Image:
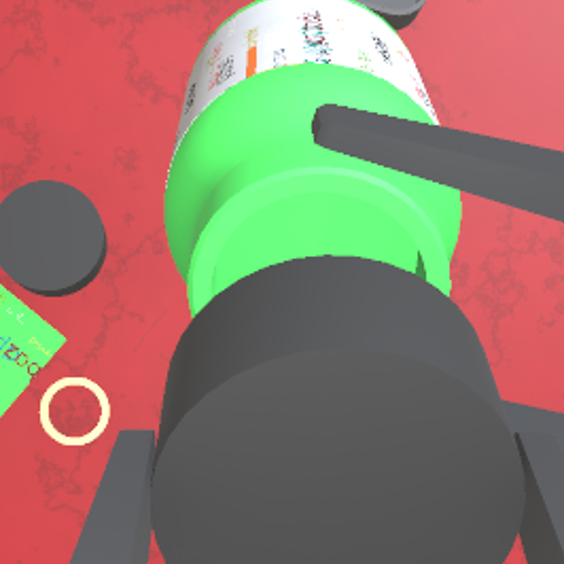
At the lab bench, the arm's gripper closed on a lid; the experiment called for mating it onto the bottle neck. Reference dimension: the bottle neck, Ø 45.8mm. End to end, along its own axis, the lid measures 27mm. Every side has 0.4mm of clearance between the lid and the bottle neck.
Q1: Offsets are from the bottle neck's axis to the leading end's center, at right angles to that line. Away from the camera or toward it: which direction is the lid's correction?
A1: Toward the camera.
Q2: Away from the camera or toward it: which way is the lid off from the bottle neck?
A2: away
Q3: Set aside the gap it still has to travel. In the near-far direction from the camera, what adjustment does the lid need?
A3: Move it nearer the camera.
